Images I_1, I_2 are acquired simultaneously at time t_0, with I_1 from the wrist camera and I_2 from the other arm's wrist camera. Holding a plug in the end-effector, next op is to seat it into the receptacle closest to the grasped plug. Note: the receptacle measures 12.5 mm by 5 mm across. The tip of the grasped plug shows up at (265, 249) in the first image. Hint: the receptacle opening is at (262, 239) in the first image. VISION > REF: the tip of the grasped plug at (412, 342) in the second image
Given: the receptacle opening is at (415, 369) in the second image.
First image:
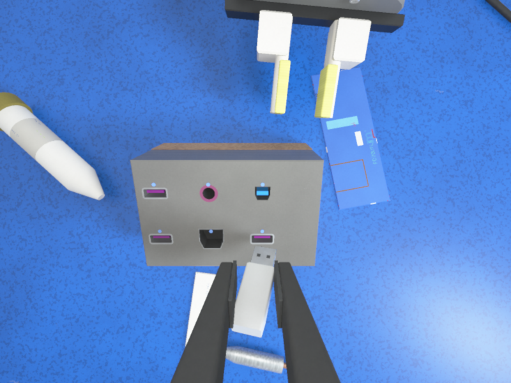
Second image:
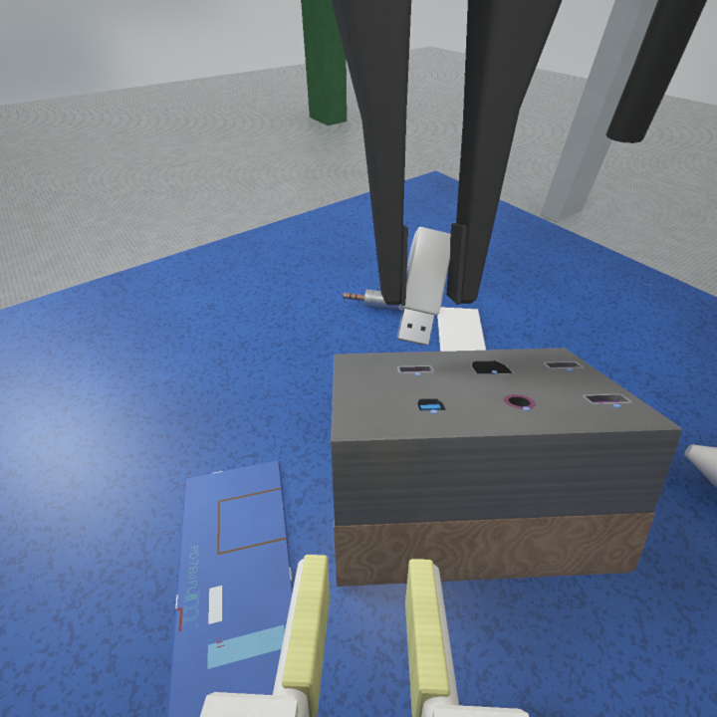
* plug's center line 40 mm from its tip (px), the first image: (247, 323)
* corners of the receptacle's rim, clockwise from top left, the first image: (251, 235), (272, 235), (272, 242), (251, 242)
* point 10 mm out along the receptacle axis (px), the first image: (262, 247)
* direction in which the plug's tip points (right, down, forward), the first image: [0.23, -0.66, 0.71]
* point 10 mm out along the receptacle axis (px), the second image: (416, 345)
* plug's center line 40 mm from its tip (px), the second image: (432, 241)
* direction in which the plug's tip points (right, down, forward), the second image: [-0.20, 0.98, -0.03]
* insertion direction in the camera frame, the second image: [0.01, 0.92, 0.38]
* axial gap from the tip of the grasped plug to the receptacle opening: 11.6 mm
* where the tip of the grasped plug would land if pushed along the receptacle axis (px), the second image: (411, 369)
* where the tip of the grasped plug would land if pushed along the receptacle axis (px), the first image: (265, 239)
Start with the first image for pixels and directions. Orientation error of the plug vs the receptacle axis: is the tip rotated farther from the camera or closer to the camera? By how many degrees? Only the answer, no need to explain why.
closer, 23°
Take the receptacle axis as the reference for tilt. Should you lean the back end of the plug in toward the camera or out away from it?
toward
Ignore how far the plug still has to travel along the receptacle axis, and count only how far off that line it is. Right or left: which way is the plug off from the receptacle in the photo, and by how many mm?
Right, 1.7 mm
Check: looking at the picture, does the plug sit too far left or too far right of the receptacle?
Too far right
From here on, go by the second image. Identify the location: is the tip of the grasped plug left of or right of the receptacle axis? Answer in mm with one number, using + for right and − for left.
-1.7
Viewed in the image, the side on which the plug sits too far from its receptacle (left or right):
Left
